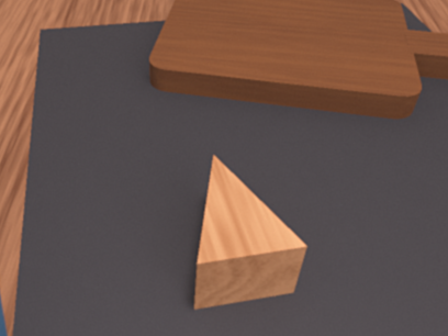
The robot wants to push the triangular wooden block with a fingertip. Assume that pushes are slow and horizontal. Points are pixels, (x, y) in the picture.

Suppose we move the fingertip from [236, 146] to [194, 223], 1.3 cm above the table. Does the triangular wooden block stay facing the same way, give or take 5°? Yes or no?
No

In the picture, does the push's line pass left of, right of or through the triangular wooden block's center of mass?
Left of it

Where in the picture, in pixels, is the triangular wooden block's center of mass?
[234, 241]
